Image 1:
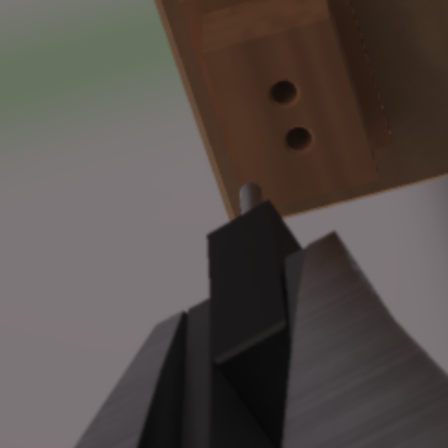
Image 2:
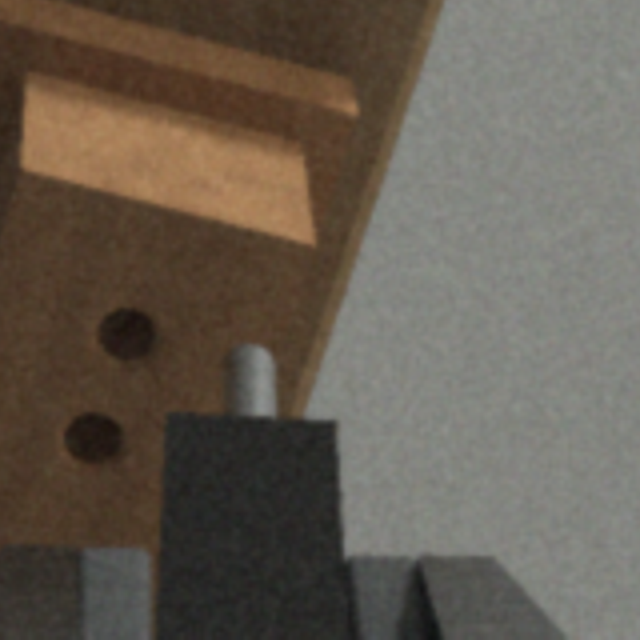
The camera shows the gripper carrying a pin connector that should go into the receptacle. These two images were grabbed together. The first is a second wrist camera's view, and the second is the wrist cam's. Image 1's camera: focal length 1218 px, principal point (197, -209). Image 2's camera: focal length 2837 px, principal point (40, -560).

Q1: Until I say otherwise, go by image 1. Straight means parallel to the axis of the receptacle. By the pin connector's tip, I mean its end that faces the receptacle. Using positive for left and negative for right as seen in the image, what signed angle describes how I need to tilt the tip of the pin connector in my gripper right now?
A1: -2°
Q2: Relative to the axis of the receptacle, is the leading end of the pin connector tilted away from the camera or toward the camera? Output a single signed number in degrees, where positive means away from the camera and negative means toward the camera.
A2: 1
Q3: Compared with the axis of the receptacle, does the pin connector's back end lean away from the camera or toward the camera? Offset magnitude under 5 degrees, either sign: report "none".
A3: none
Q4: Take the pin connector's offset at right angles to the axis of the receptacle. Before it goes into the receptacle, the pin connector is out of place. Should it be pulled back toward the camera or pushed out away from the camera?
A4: Pulled back
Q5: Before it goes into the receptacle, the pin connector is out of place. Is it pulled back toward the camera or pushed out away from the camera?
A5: Pushed out
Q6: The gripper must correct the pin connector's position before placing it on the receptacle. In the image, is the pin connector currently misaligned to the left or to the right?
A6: To the left
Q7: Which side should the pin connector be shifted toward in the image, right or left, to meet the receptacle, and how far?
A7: Right, 3 mm
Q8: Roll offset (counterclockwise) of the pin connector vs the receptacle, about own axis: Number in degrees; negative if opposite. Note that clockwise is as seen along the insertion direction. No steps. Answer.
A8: 15
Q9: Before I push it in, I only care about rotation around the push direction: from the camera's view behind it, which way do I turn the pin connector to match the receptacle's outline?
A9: Clockwise
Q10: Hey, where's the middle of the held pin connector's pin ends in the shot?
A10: (265, 214)
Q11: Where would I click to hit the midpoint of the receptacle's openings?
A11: (291, 117)
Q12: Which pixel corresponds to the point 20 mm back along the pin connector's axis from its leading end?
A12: (285, 364)
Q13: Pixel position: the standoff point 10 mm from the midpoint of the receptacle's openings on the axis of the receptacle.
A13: (297, 174)
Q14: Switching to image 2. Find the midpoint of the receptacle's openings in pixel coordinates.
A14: (110, 390)
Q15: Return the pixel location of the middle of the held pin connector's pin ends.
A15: (246, 426)
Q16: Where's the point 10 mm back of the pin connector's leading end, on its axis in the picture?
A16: (246, 588)
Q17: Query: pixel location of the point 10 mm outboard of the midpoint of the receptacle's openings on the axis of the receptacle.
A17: (110, 539)
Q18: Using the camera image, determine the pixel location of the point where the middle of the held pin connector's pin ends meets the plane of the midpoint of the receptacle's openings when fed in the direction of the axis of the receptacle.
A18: (237, 321)
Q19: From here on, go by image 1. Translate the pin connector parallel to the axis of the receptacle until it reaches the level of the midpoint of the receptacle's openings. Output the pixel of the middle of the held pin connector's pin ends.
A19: (263, 169)
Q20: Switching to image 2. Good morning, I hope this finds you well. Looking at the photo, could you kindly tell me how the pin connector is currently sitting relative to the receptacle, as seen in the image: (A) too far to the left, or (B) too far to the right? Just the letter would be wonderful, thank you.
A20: B
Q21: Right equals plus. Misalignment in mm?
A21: 5 mm
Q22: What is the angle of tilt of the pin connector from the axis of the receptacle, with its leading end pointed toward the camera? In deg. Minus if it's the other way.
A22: 0
